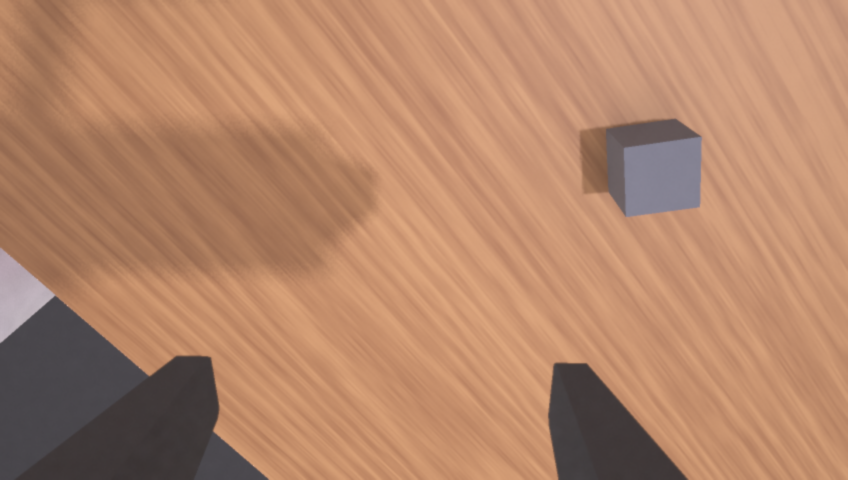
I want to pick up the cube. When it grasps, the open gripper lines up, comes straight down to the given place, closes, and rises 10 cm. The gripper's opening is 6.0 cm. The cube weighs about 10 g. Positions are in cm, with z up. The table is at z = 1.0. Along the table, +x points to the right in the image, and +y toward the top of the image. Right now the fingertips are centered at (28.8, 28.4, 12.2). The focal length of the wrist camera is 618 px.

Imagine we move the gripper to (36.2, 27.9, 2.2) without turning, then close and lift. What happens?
It's held firmly, and lifts cleanly.

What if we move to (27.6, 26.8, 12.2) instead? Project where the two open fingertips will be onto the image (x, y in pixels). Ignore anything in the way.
(164, 448) and (479, 455)

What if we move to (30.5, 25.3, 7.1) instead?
(352, 360) and (572, 364)

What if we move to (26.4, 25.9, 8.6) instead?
(179, 375) and (418, 379)
